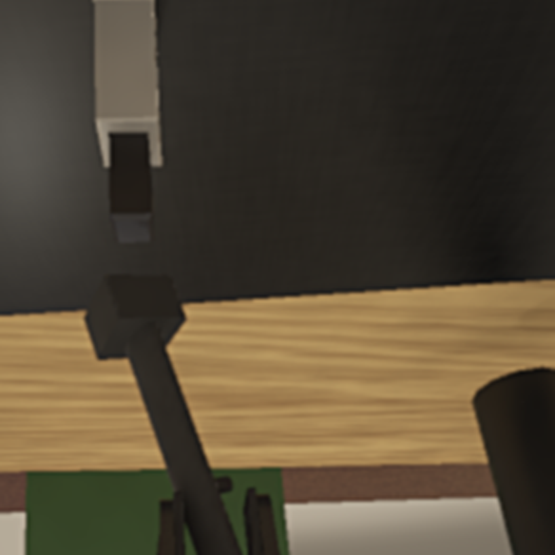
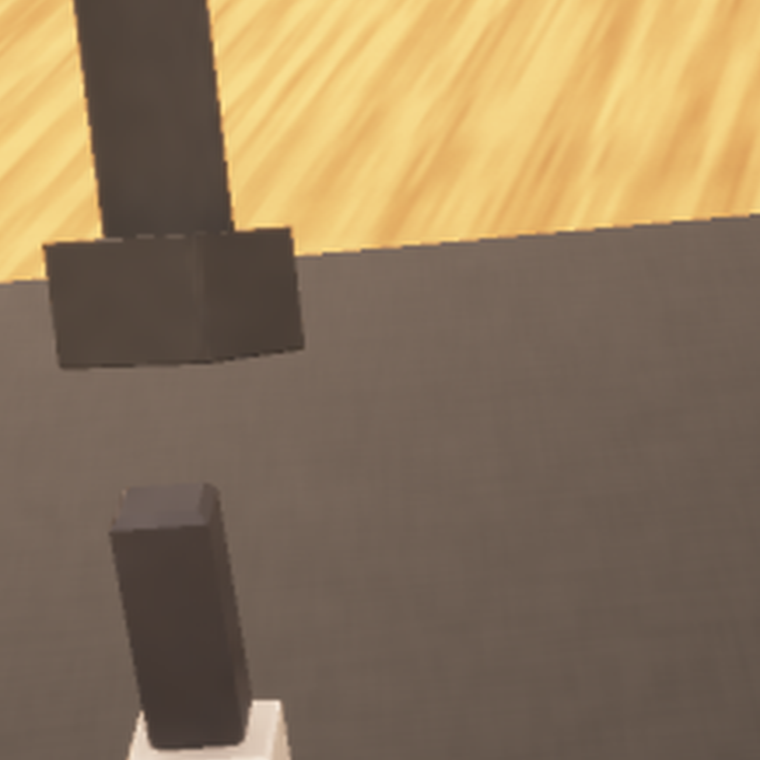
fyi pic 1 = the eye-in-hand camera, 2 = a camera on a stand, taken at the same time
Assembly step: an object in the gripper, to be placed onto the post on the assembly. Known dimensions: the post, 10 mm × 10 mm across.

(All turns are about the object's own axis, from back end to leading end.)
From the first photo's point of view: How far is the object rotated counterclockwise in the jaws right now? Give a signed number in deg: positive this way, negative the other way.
-27
